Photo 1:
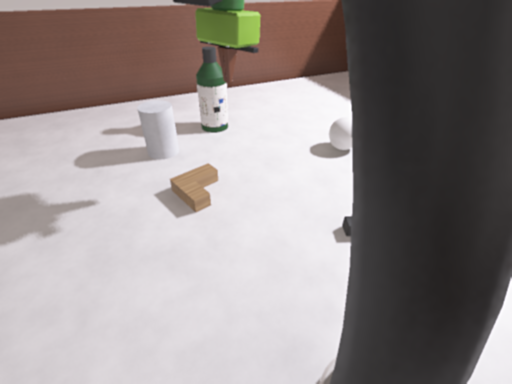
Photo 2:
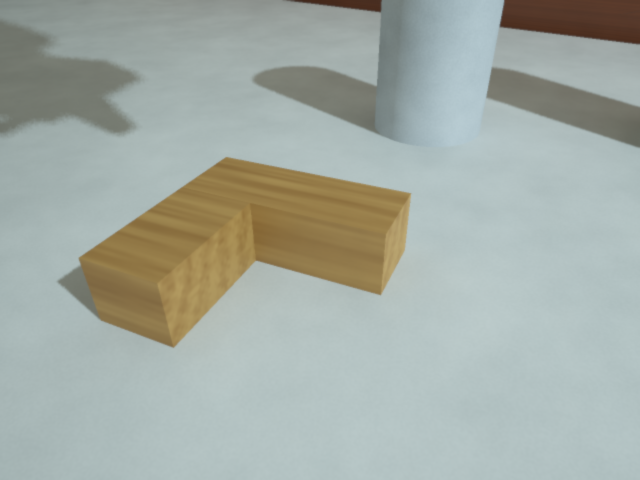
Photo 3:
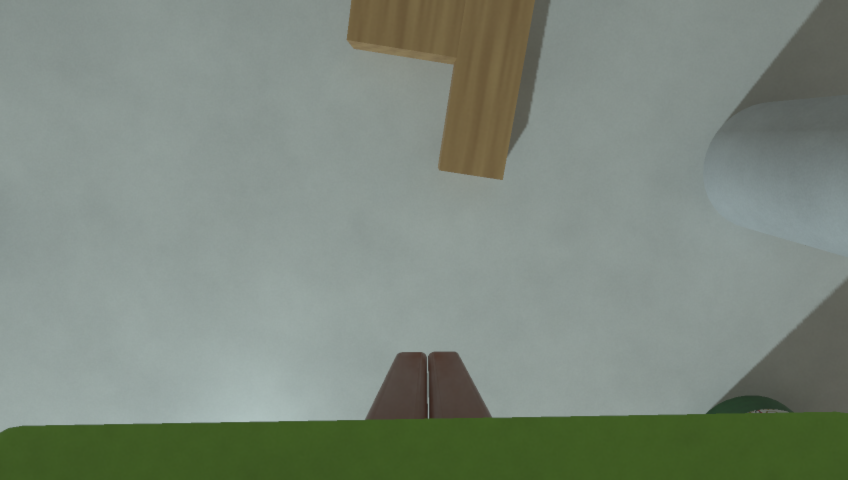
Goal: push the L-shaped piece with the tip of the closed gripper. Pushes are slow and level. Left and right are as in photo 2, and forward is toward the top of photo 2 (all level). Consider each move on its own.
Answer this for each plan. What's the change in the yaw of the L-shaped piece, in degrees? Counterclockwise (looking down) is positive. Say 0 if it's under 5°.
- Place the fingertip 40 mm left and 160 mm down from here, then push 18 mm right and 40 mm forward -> 31
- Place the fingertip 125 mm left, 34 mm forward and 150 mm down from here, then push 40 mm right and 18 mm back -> 21
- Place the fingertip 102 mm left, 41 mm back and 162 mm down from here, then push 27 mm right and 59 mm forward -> 0
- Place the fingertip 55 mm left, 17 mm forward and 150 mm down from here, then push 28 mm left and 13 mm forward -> -6
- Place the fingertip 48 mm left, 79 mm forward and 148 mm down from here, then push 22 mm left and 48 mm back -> 0
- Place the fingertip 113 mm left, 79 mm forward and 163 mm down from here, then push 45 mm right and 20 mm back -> -24
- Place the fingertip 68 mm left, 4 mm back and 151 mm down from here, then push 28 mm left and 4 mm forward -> -15
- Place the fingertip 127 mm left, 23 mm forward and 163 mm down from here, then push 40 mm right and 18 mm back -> 29
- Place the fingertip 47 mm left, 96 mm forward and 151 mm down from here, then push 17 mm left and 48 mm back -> 0
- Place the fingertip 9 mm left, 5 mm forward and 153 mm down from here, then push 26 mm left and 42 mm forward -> 23
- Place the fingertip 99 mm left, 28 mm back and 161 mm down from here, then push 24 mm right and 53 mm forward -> 0
